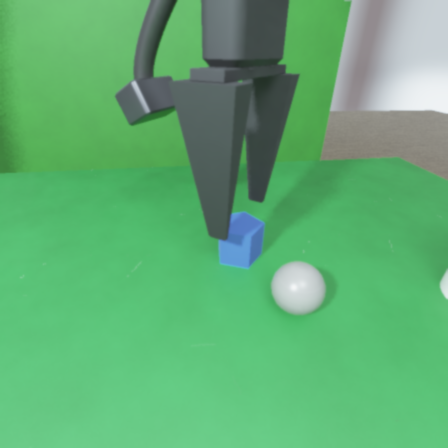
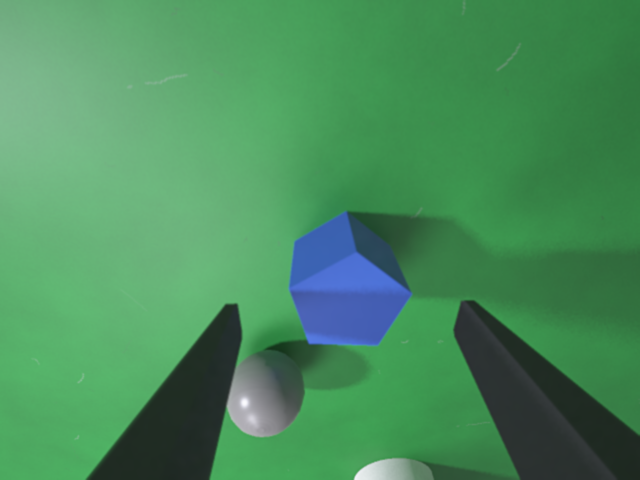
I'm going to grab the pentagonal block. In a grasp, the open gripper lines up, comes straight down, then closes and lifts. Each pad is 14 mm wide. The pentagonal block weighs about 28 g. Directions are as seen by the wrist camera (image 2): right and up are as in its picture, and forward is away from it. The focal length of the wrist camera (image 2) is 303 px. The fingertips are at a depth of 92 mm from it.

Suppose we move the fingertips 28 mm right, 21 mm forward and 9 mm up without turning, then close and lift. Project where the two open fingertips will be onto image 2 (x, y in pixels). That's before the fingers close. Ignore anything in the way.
(330, 279) and (506, 277)

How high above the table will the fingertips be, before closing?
15 mm

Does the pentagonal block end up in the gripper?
No.

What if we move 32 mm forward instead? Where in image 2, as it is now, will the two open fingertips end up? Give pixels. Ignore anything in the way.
(260, 297) and (422, 295)

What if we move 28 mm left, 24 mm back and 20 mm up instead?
(83, 259) and (379, 255)

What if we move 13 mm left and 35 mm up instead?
(196, 204) and (413, 202)

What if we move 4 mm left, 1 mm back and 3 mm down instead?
(227, 327) and (445, 324)
